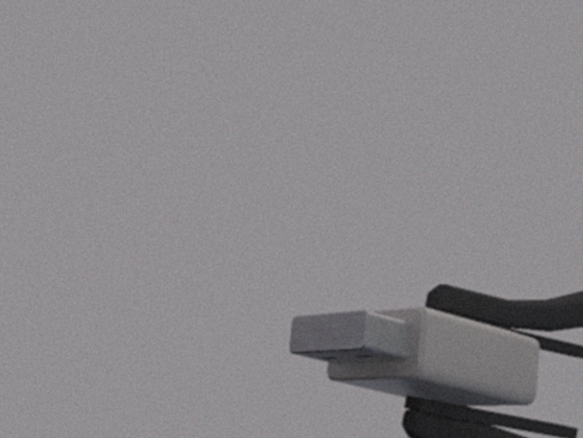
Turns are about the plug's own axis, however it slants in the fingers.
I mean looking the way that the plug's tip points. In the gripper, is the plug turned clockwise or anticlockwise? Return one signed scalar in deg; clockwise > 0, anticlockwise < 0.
10
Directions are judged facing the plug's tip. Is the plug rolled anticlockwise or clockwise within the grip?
Anticlockwise
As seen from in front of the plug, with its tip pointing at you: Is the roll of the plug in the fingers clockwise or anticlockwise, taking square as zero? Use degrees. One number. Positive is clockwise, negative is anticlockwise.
-10
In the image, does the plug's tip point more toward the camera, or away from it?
Toward
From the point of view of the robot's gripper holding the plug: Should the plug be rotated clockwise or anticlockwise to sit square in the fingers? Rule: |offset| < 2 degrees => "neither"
Anticlockwise
